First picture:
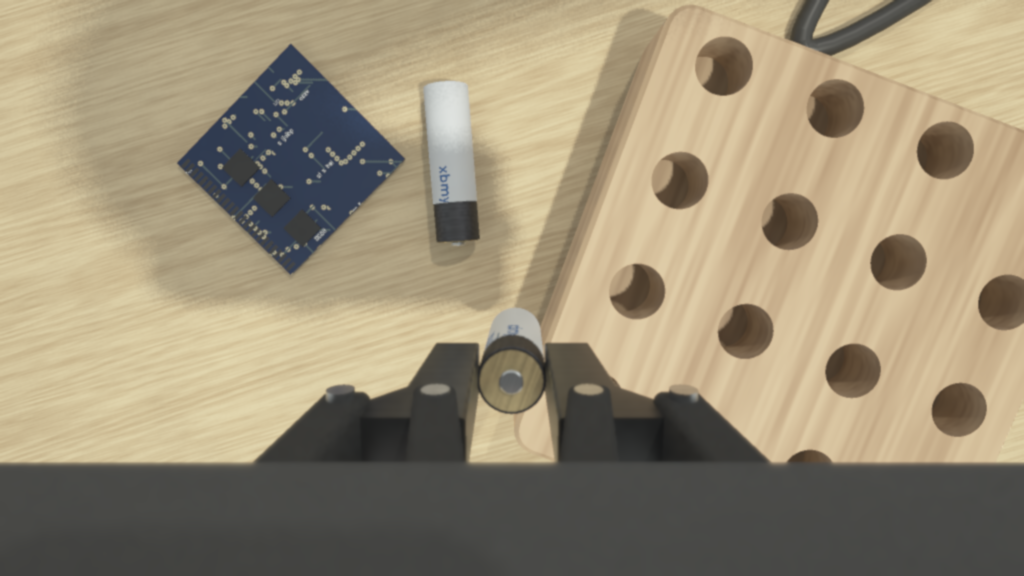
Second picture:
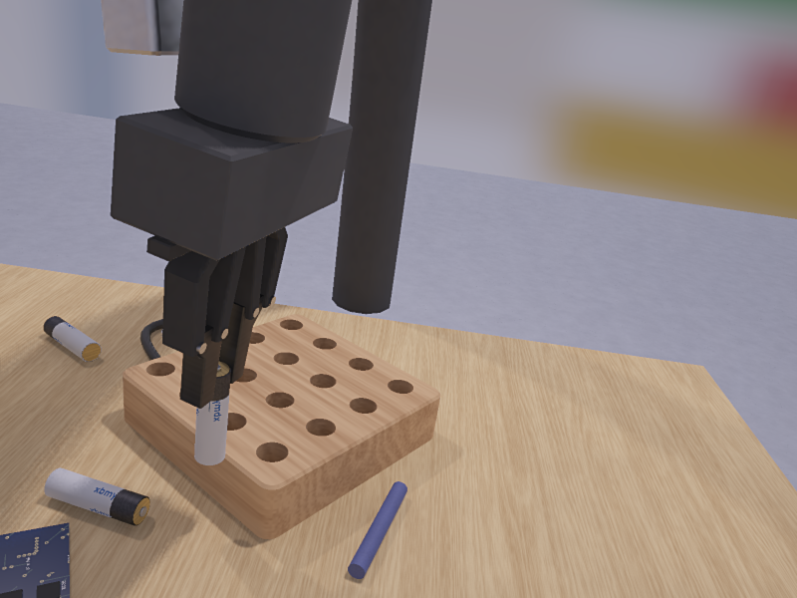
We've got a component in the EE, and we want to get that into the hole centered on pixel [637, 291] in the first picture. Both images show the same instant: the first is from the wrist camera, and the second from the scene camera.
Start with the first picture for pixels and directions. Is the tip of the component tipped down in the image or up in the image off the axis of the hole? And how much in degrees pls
up, 3 deg

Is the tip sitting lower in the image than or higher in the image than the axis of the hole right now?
lower

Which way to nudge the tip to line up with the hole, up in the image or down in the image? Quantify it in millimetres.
up, 11.1 mm
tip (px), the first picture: (515, 332)
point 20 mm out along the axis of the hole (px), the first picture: (652, 298)
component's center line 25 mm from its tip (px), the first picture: (513, 352)
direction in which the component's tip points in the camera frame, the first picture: [0.02, -0.13, 0.99]
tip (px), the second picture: (209, 456)
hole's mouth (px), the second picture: (231, 421)
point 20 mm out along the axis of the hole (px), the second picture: (232, 389)
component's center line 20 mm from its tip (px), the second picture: (211, 422)
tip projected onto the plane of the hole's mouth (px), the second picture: (209, 464)
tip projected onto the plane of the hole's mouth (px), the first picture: (515, 329)

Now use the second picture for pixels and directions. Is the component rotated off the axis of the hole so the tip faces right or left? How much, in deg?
left, 1 deg

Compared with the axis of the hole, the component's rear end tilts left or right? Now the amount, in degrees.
right, 1 deg
